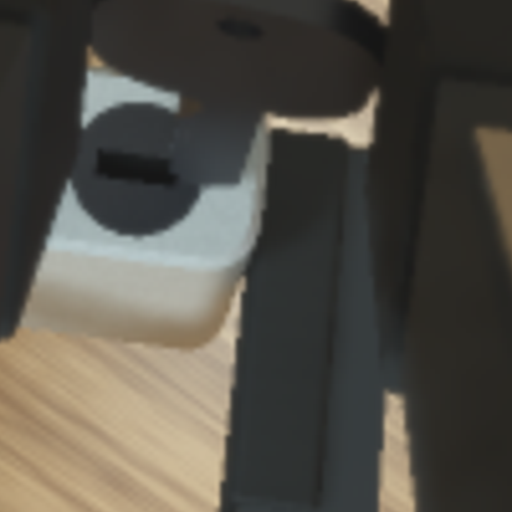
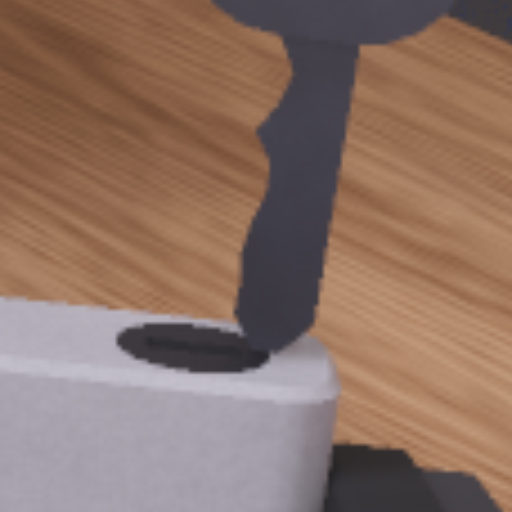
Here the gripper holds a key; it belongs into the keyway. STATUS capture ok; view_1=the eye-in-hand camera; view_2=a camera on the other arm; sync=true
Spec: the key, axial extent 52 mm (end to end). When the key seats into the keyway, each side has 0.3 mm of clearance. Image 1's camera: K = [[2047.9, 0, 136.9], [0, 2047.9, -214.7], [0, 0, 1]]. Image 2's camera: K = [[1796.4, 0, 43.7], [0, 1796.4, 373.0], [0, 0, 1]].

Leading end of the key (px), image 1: (199, 174)
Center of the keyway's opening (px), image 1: (137, 168)
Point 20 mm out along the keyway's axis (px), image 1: (139, 127)
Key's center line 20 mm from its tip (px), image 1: (216, 114)
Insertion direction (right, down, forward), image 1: [-0.01, 0.37, 0.93]
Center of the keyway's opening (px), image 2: (192, 347)
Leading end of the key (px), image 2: (264, 349)
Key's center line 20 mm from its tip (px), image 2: (299, 127)
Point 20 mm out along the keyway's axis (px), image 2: (219, 128)
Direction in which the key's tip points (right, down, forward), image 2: [-0.13, 0.97, 0.23]
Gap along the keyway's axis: 0.6 mm
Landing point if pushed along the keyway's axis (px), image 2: (263, 355)
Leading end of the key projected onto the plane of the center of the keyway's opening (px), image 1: (199, 175)
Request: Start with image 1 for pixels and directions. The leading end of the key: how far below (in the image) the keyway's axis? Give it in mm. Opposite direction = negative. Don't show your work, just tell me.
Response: 0.8
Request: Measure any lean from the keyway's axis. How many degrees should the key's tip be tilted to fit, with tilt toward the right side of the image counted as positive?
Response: 2°
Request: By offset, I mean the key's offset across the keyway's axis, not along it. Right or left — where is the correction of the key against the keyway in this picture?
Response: Left
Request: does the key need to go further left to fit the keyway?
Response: yes
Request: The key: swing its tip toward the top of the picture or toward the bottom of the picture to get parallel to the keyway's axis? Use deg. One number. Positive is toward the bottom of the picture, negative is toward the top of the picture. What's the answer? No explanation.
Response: -6
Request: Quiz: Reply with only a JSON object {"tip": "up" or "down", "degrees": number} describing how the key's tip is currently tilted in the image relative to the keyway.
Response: {"tip": "down", "degrees": 6}
